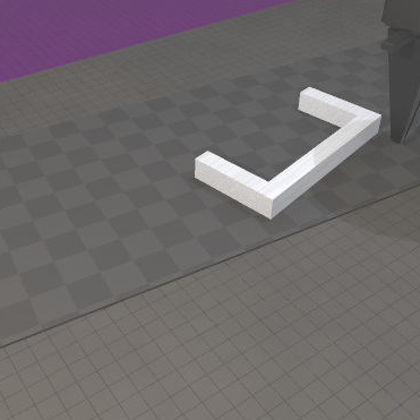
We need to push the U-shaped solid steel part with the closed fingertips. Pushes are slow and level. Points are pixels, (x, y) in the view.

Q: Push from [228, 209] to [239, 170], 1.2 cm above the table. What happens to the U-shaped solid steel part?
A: It slides, and turns clockwise by about 10° (seen from above).
